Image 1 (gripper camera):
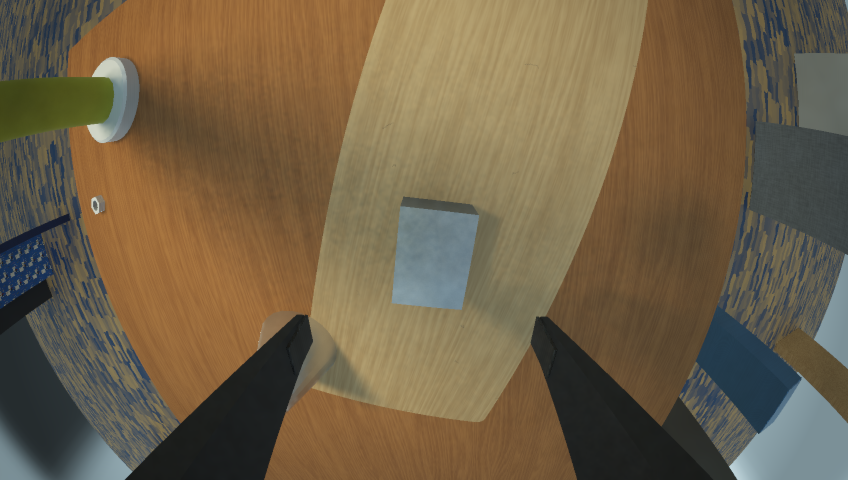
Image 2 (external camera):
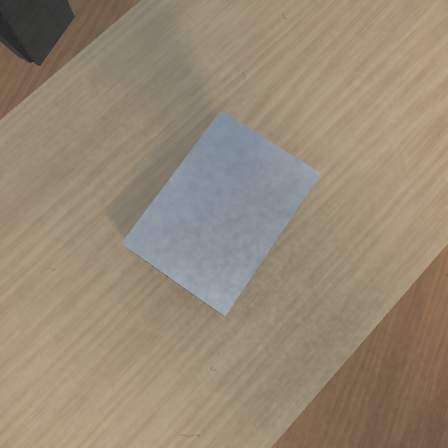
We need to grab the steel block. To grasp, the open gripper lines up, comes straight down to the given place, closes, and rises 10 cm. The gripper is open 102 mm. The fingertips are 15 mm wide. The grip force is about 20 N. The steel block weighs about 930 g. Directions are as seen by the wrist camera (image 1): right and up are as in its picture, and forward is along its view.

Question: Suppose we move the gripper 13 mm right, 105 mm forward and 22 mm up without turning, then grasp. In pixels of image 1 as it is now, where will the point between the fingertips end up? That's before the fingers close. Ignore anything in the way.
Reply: (439, 264)

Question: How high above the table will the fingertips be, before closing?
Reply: 10 mm

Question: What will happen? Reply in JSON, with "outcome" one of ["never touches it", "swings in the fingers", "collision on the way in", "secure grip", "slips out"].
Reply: {"outcome": "secure grip"}
